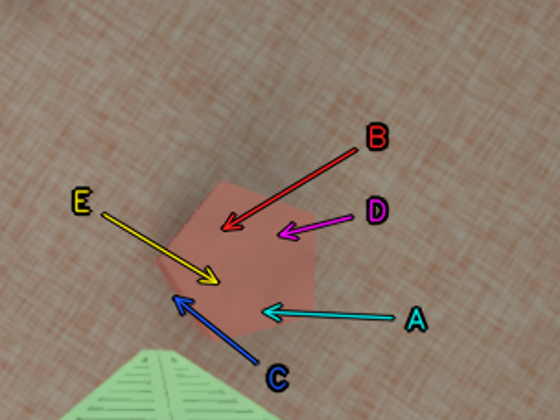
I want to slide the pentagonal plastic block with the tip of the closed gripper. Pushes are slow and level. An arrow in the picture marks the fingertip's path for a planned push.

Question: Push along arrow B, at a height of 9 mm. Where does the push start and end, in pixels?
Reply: From (355, 149) to (224, 228)

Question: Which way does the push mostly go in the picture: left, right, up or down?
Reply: left

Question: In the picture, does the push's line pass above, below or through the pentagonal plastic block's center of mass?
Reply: Above it

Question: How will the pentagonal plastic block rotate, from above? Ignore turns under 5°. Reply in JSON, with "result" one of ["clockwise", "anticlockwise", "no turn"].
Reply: {"result": "anticlockwise"}
